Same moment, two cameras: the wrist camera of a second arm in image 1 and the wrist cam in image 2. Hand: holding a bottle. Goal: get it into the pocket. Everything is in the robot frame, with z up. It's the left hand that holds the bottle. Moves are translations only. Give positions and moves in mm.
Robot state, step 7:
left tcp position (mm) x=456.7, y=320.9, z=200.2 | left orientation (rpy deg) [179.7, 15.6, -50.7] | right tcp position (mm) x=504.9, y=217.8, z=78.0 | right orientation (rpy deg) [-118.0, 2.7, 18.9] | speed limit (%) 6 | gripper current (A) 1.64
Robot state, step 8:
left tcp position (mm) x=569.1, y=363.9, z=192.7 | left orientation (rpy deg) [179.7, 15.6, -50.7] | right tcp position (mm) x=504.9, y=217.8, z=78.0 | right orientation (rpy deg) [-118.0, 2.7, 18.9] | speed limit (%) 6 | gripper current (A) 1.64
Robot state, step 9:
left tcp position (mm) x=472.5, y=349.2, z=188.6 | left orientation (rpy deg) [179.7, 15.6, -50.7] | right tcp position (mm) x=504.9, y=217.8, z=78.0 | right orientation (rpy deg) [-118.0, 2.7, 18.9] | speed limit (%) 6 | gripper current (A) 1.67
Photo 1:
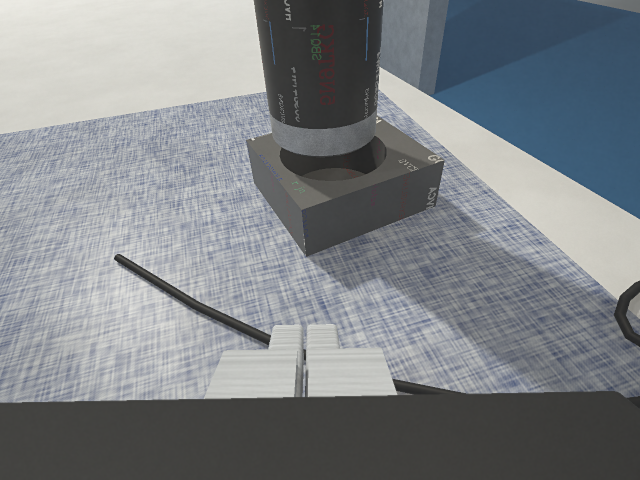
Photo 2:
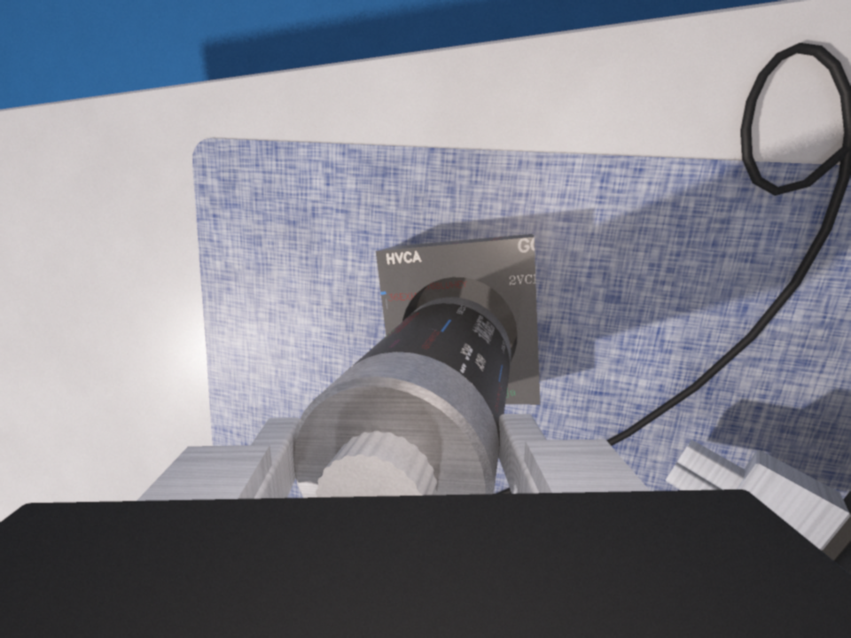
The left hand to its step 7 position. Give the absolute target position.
x=456.7, y=320.9, z=200.2
